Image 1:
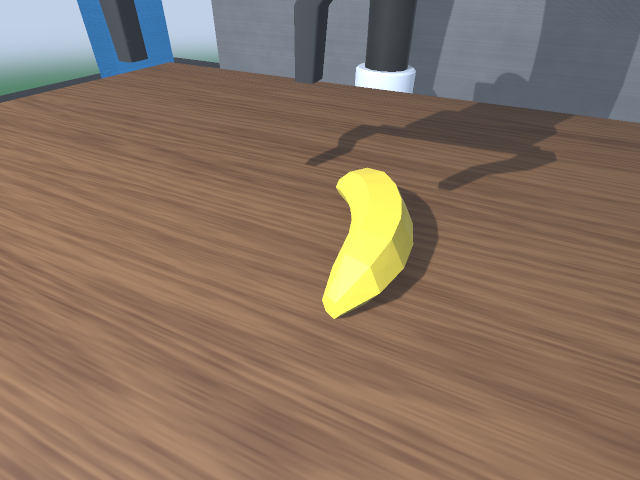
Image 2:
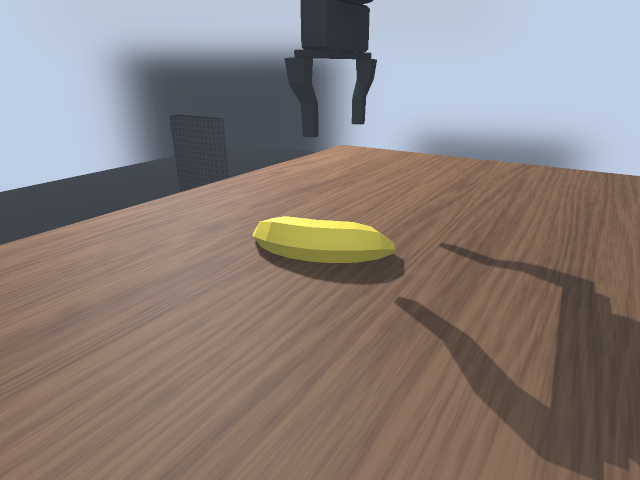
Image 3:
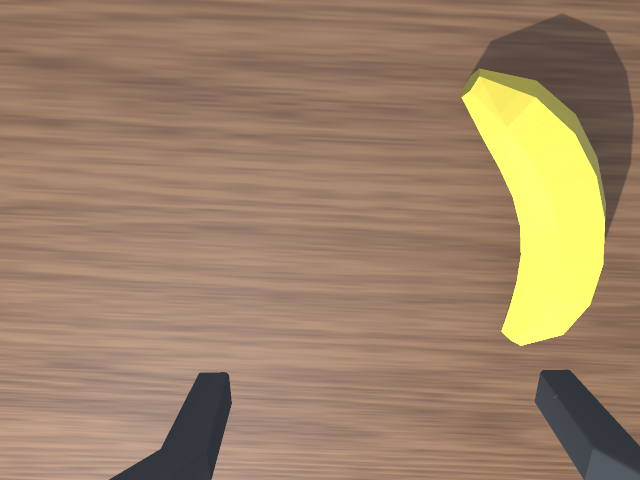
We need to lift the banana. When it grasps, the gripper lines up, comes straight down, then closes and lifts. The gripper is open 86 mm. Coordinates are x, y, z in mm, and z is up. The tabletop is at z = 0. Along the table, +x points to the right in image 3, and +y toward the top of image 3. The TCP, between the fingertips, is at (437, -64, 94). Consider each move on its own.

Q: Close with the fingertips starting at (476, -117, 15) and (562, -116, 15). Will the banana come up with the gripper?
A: No.

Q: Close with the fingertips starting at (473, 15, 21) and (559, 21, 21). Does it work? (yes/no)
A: no

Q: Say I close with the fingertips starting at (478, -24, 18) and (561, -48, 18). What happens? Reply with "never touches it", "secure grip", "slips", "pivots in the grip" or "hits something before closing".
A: slips

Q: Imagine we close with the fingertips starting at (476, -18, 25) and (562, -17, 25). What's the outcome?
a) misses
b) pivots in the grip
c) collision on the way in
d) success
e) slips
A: e

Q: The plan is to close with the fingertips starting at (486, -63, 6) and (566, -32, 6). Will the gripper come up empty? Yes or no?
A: No
